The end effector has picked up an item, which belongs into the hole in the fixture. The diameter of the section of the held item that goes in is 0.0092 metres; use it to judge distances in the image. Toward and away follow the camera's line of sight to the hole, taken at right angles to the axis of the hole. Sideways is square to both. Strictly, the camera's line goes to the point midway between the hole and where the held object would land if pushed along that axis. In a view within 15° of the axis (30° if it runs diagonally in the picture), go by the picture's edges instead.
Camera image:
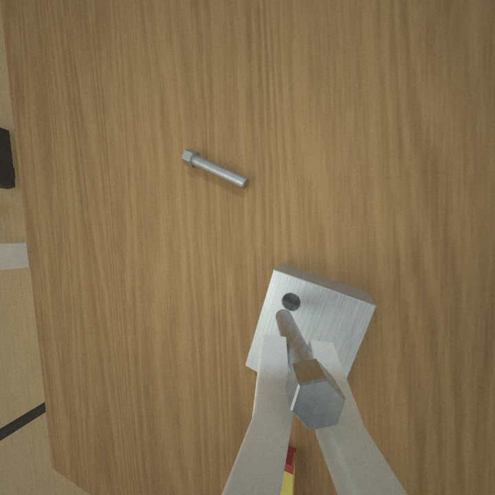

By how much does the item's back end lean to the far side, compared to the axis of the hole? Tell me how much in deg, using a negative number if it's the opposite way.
-11.4
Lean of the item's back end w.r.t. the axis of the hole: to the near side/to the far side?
Near side
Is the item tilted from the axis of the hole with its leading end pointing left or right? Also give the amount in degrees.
16.6 degrees left
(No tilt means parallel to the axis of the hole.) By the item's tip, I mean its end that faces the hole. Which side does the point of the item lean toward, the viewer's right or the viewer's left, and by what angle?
The viewer's left, 16.6°
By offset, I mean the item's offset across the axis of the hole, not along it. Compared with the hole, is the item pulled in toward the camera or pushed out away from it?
Pushed out
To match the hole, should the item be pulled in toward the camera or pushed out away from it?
Pulled in
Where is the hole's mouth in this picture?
[291, 302]
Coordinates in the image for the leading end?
[283, 316]
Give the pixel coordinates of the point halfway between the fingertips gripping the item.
[295, 347]
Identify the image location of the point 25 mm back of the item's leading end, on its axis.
[291, 337]
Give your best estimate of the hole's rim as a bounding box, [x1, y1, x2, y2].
[282, 293, 300, 311]
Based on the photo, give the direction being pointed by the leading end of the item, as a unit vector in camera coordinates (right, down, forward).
[0.04, -0.02, 1.00]
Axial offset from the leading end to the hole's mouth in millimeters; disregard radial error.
15.7 mm
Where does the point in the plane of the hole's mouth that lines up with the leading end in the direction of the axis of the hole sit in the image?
[288, 307]
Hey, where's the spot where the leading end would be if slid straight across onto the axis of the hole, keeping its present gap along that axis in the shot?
[286, 311]
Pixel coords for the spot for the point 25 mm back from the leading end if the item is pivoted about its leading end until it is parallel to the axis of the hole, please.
[272, 338]
